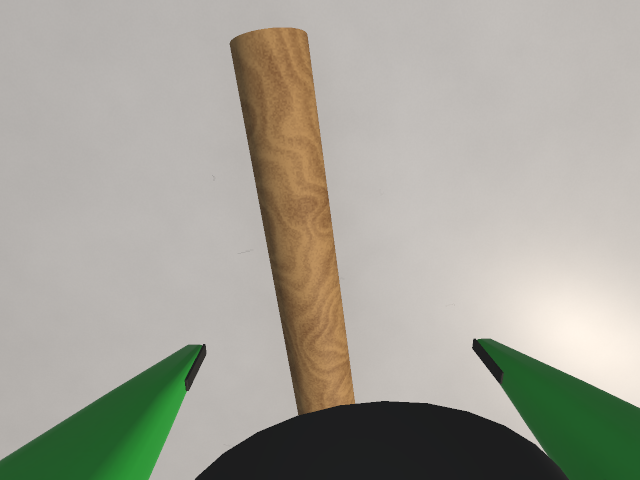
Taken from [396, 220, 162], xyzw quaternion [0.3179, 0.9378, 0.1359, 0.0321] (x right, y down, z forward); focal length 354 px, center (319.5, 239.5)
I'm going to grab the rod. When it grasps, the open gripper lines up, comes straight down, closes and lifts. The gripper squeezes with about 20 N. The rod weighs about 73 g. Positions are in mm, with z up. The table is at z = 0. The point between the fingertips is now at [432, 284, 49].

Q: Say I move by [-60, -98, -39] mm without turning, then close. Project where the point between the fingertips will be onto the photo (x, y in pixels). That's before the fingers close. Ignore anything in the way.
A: [306, 25]

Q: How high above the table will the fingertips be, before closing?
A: 10 mm

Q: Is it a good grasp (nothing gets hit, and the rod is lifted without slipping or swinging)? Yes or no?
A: No
